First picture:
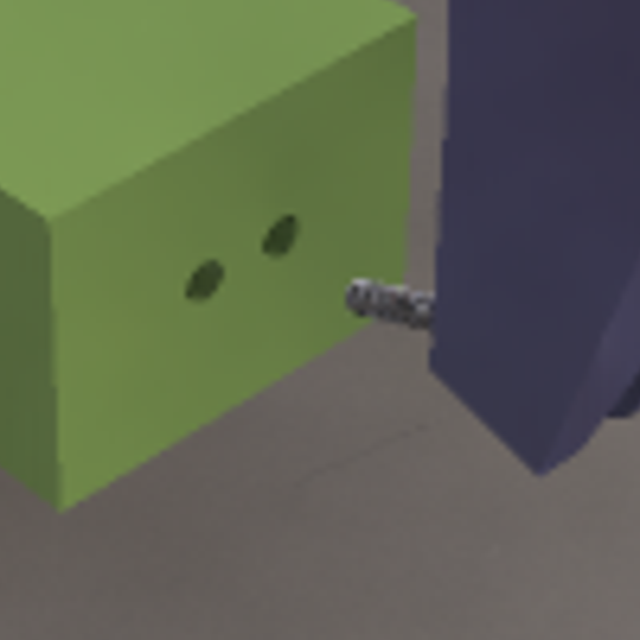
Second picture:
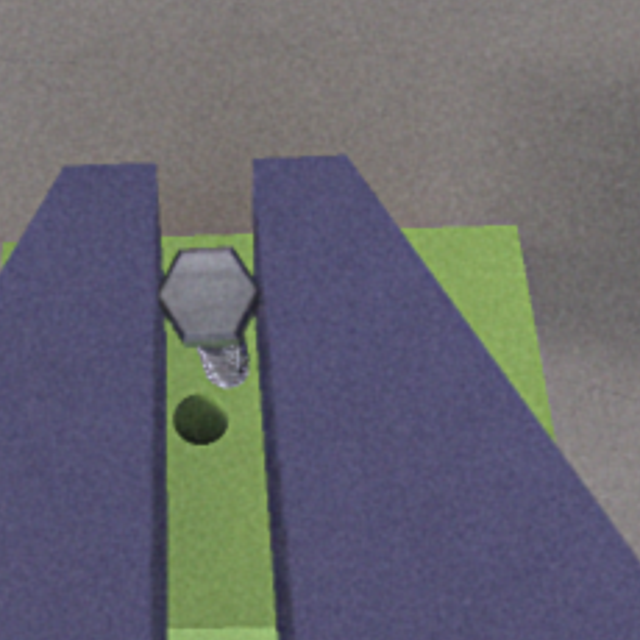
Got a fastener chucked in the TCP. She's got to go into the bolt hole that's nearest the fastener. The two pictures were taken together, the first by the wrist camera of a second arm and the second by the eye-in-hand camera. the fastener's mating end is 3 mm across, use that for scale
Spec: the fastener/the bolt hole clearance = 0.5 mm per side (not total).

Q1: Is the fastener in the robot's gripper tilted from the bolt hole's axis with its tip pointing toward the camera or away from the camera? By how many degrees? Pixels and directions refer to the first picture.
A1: away, 12°
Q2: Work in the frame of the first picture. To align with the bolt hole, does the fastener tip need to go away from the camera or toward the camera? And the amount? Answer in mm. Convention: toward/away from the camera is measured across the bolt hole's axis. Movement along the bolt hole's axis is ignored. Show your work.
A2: The first picture: tip at (356, 295), bolt hole at (280, 238)
The second picture: tip at (227, 366), bolt hole at (200, 419)
Let g be the gap along the axis, d the offset away from the first picture's camera, and s the offset downward in the first picture
s ≈ 0.7 mm
In the first picture it looks 7.6 mm out along the axis: 0.83 g + 0.56 d = 7.6
In the second picture it looks 1.9 mm across the axis (right is positive): -0.65 d + 0.76 s = 1.9
Solving: g = 10.6 mm, d = -2.1 mm
Answer: away, 2.1 mm
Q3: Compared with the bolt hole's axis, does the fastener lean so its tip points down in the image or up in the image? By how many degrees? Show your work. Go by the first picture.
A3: Tip at (356, 295)
10 mm back along its center line: (450, 318)
If it were straight, that would be at (449, 354)
The difference has a component of 31.2 px up in the image
At about 12.96 px/mm, that's 31.2 / 12.96 = 2.4 mm
Its rear end leans asin(2.4 / 10) = 14° that way, so its tip points down in the image
Answer: down, 14°
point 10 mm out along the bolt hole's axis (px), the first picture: (368, 293)
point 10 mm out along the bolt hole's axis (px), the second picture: (197, 355)
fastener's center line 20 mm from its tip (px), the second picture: (212, 310)
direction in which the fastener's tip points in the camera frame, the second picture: [0.14, 0.28, 0.95]
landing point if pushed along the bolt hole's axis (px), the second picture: (228, 433)
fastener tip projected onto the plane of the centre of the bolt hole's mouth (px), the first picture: (263, 237)
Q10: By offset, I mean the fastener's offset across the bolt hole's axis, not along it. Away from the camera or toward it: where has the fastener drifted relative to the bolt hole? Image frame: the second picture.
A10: Toward it
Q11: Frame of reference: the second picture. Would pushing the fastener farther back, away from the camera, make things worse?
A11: No
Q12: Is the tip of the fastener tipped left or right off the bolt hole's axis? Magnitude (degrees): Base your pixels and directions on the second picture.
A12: right, 2°
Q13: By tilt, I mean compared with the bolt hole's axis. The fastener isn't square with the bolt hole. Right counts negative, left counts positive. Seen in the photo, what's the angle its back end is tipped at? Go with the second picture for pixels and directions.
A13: 2°
